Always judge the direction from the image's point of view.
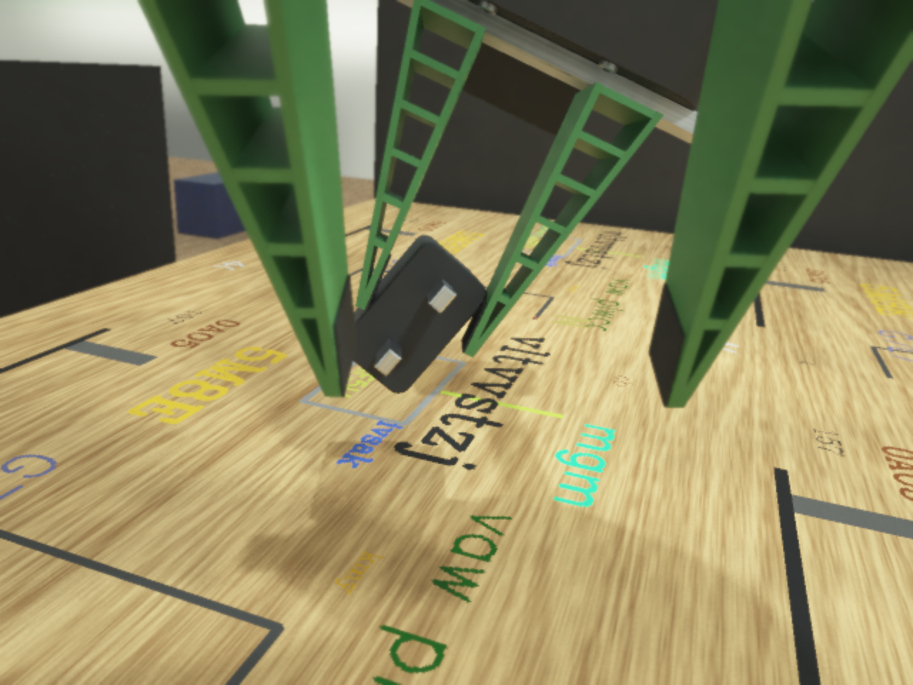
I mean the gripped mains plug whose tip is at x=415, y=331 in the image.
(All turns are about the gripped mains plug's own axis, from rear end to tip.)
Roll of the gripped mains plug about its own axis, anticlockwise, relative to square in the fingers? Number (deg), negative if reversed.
-17

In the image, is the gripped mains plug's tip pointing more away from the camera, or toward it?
toward
